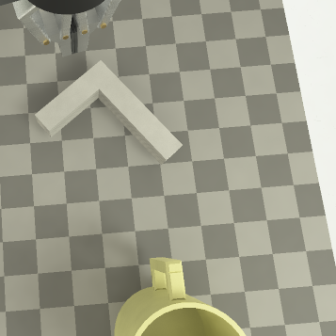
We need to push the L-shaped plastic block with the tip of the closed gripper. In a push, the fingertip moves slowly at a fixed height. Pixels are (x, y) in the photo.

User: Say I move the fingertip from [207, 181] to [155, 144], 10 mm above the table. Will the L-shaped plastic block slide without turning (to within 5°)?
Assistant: Yes
